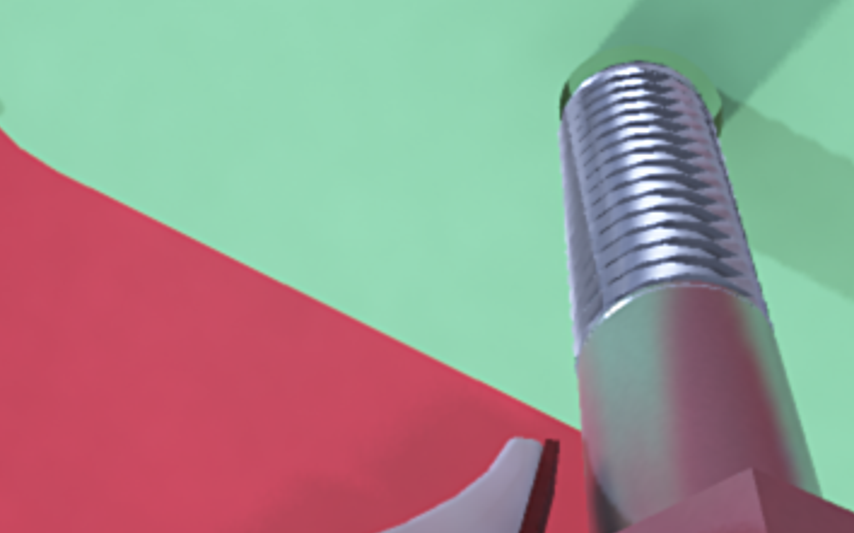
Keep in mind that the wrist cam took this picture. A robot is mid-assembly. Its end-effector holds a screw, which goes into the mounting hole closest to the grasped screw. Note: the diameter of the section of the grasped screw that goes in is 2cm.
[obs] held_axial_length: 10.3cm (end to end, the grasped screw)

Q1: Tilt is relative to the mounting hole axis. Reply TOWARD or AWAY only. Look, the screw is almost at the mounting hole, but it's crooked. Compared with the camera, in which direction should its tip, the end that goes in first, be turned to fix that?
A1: TOWARD

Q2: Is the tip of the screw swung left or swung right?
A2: It's swung left.
